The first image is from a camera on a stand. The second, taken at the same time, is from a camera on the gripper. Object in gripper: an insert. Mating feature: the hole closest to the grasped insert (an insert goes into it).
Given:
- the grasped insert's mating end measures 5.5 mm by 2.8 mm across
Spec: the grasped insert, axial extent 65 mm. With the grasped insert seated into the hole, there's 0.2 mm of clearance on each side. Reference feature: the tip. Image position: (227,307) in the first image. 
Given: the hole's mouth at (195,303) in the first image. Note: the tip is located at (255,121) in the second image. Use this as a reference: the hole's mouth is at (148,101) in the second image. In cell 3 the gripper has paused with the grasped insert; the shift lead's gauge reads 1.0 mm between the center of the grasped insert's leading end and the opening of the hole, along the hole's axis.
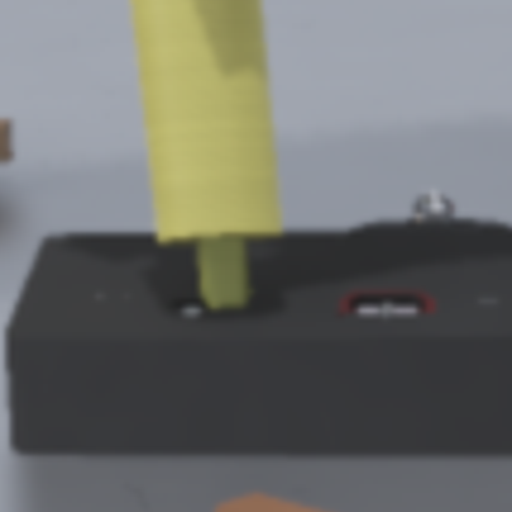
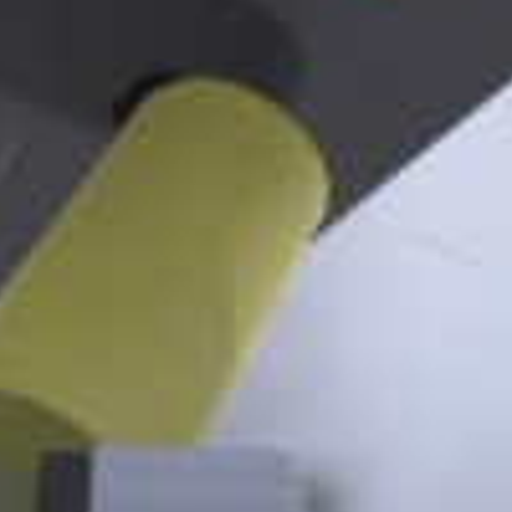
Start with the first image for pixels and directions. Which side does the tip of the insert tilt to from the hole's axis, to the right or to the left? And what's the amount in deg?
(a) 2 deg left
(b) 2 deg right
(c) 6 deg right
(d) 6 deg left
b
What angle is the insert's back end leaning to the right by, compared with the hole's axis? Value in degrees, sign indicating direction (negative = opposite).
-2
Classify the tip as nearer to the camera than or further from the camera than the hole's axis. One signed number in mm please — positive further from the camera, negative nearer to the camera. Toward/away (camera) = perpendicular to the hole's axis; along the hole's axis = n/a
-5.8
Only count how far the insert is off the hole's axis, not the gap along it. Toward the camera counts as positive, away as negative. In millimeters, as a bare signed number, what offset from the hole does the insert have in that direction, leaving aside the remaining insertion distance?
5.8
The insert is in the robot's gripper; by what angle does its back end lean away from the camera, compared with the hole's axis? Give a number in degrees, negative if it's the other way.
17
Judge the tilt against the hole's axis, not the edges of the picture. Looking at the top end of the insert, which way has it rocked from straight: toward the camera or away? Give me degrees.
Away from the camera, 17°
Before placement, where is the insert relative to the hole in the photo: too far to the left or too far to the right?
It's too far to the right.
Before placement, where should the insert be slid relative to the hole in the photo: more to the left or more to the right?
It should be slid more to the left.
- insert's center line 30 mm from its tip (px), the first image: (201,49)
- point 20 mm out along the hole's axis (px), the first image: (185,135)
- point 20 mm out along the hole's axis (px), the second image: (122,320)
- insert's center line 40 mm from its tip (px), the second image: (19,498)
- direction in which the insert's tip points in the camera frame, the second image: [0.34, -0.57, 0.75]
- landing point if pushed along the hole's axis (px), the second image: (256,111)
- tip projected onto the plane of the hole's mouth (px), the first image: (228,315)
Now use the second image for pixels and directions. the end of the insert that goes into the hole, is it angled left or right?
right
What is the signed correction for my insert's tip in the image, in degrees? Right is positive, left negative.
-16°
